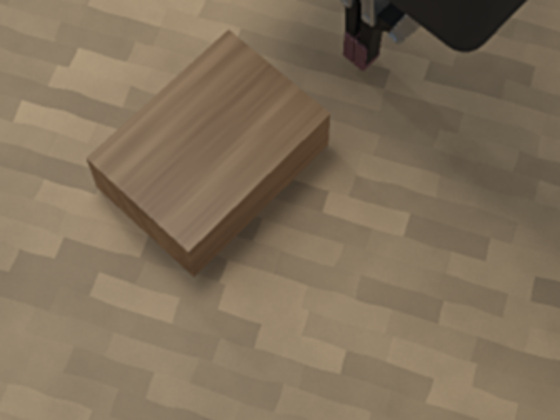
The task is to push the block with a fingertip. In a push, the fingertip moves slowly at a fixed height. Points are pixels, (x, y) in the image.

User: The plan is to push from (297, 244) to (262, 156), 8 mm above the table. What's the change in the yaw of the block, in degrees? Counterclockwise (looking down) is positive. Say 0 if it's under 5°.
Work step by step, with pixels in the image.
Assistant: In the image, it goes mostly up.
The center of mass is at (211, 151). Projected to the push's height, it's at (212, 159).
The push's line passes right of the center of mass.
Pushing up, right of the center of mass, turns it counterclockwise.
Answer: 21
